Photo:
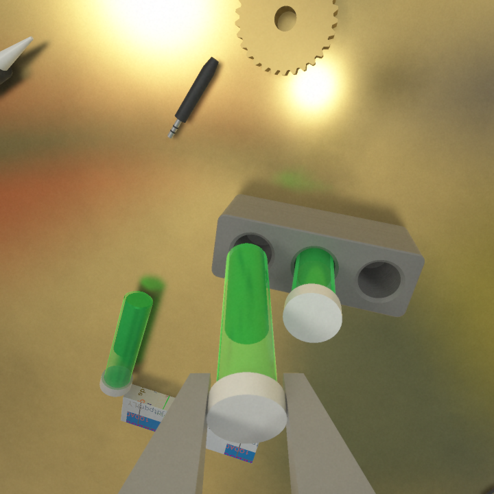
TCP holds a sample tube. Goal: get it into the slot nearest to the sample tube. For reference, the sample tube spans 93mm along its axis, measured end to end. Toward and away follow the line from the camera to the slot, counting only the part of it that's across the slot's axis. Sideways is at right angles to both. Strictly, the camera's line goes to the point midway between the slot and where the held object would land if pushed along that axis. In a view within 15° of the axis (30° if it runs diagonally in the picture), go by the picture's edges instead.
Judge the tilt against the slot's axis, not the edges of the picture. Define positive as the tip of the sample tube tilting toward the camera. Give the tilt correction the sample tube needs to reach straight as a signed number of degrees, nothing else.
-4.7

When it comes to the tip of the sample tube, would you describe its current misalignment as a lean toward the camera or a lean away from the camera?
Toward

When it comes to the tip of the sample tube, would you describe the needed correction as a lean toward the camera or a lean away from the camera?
Away

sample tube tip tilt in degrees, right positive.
-12.8

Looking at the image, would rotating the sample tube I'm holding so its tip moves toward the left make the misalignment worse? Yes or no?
Yes

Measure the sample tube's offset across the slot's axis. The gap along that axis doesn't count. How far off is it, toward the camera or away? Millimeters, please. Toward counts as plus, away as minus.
+4.4 mm

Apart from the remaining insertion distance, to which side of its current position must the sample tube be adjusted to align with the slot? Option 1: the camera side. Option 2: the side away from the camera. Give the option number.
2
